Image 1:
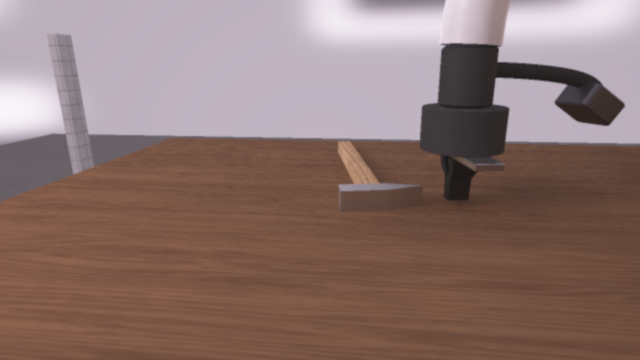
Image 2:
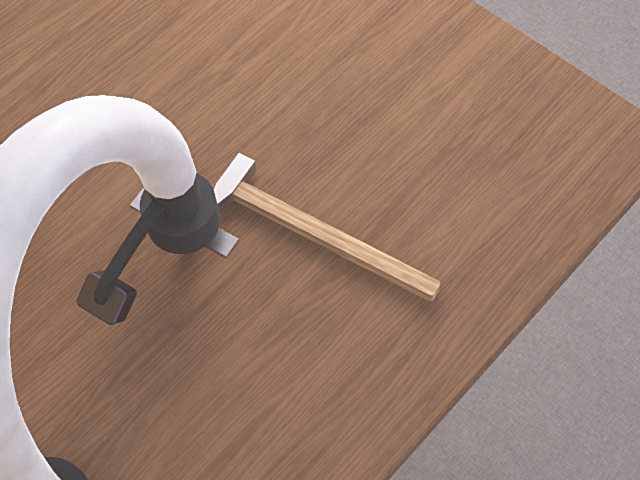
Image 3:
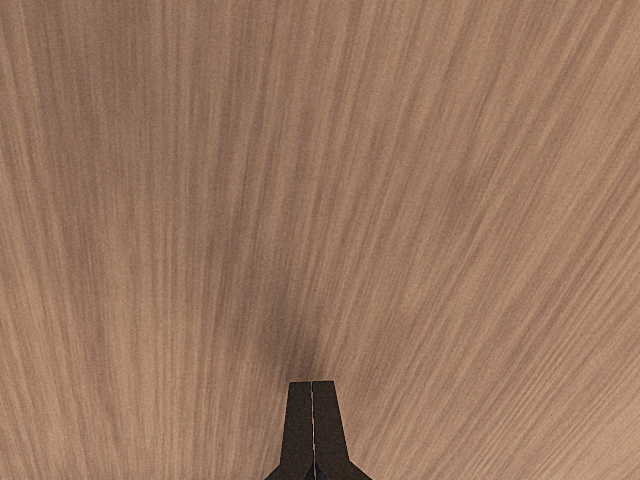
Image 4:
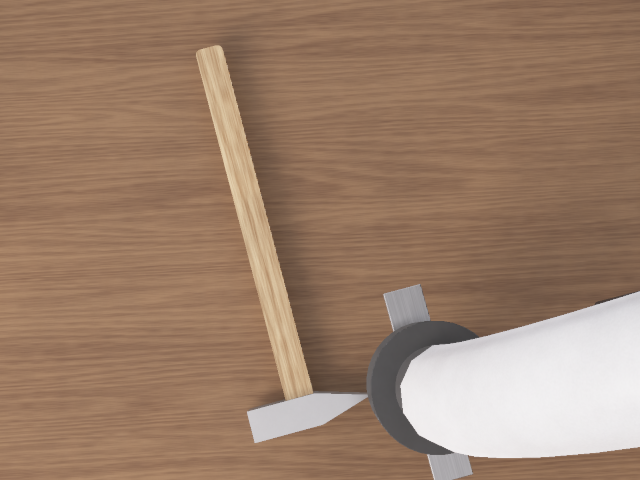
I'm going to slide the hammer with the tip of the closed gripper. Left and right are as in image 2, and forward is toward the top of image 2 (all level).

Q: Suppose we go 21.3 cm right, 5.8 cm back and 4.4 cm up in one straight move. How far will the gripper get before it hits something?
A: All the way
